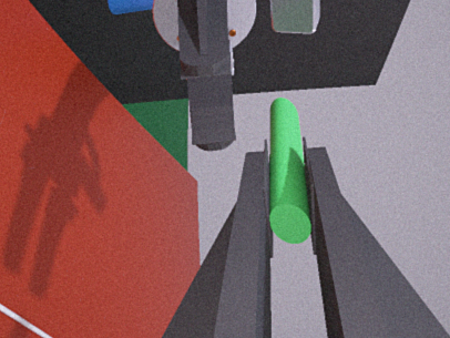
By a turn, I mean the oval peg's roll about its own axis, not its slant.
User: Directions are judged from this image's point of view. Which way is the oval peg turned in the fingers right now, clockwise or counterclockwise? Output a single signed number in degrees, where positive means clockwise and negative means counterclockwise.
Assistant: -15
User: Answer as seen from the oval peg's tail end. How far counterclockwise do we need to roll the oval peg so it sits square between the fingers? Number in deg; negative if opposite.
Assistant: -15
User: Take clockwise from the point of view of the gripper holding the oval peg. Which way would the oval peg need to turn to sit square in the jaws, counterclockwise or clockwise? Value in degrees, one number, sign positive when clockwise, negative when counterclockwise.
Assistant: 15
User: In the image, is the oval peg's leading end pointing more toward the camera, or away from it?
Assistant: Away
